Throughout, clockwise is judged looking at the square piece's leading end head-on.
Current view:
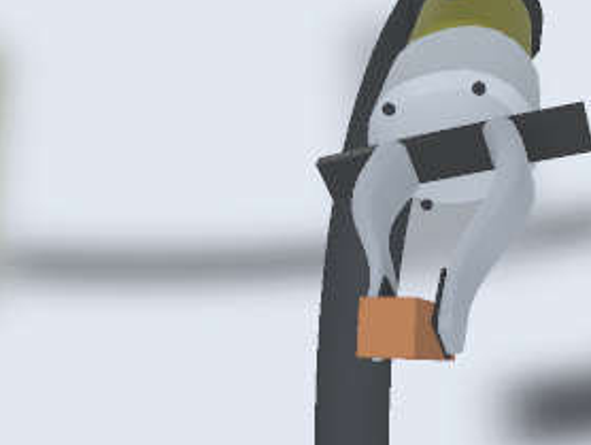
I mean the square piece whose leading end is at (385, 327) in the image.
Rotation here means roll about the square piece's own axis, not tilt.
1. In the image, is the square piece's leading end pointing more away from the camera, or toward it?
toward
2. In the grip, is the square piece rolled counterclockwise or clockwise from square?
clockwise
